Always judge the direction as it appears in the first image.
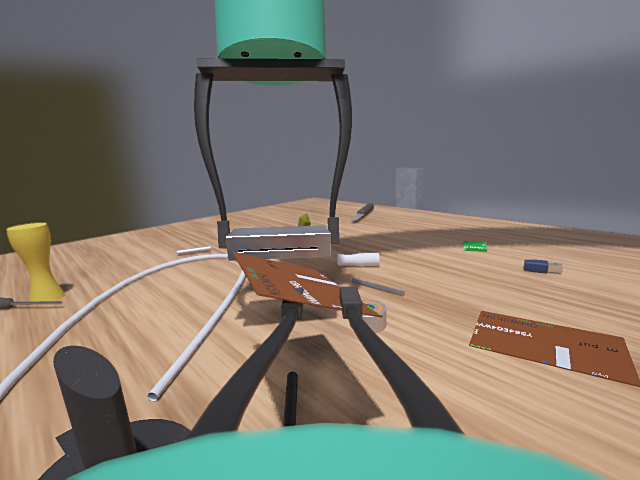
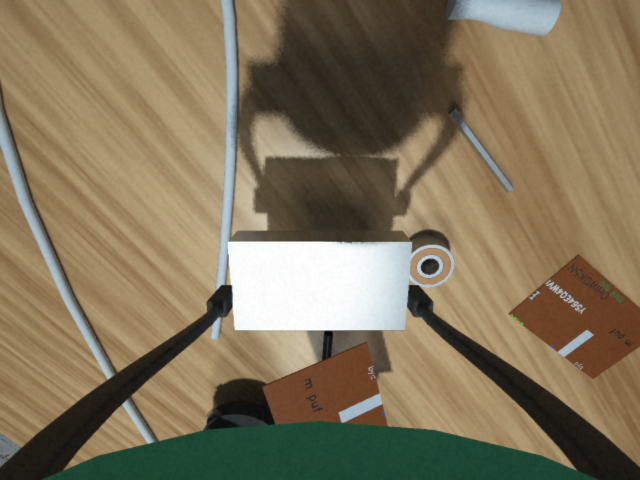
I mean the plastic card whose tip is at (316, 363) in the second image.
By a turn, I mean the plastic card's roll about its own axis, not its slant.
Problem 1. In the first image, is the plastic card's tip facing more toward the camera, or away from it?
away
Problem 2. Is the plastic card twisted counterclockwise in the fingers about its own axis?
no
